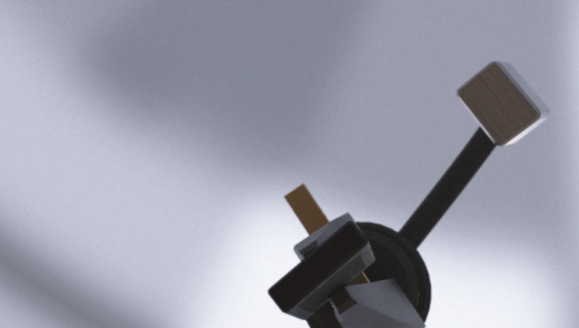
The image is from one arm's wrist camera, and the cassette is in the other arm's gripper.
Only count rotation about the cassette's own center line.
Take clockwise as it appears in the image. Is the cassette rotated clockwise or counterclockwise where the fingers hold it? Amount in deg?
6.8 degrees counterclockwise
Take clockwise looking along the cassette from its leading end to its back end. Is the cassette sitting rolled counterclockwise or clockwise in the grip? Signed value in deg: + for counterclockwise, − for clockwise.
6.8
